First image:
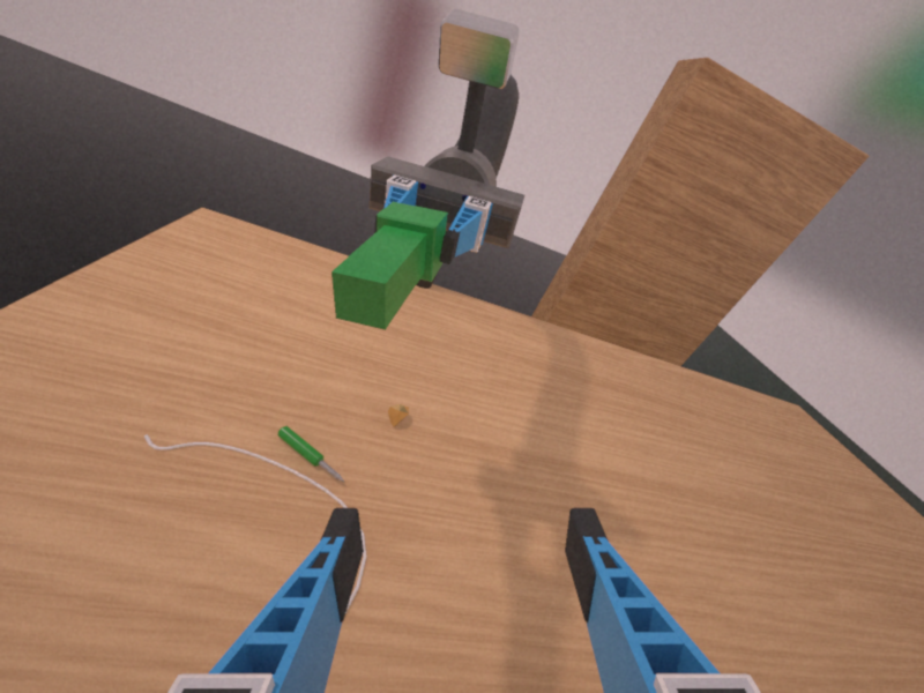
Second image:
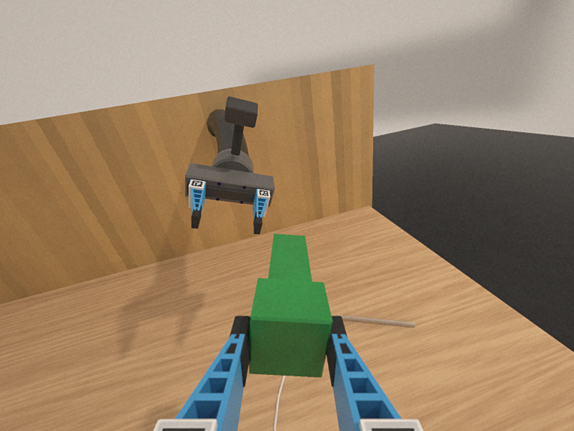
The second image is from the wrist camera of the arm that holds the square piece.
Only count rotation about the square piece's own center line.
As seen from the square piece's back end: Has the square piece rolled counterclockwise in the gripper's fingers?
no
